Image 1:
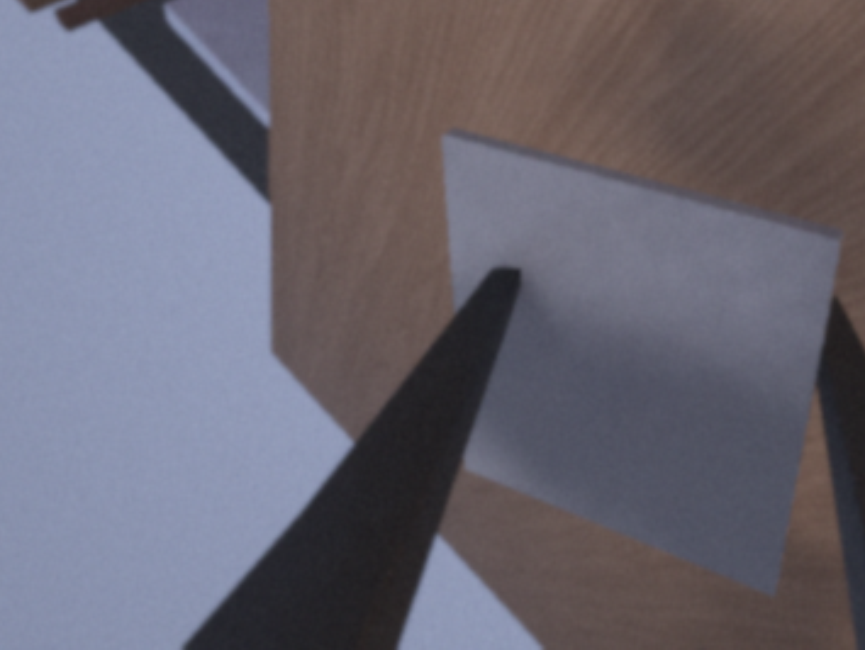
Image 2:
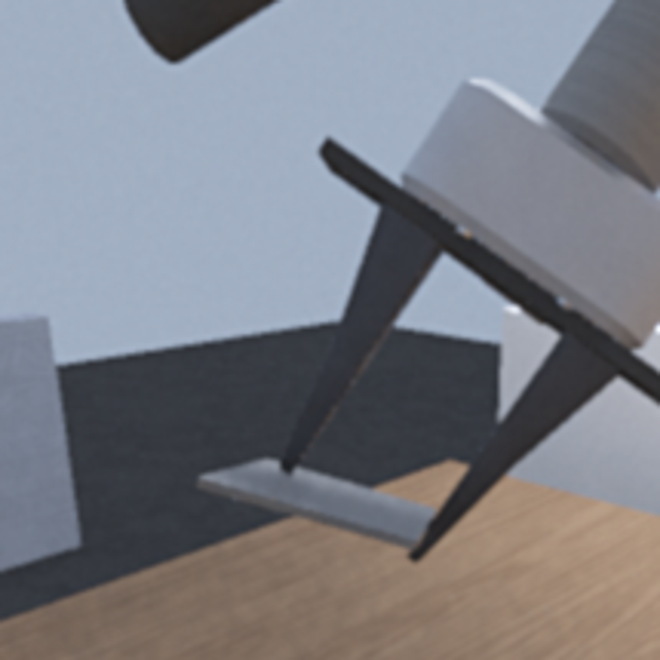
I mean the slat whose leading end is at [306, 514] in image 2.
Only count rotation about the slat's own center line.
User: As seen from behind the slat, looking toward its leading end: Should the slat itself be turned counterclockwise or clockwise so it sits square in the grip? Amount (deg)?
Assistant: counterclockwise, 19°

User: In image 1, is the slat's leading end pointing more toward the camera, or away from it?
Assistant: away

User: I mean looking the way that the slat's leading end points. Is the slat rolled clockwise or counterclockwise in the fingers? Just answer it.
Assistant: clockwise
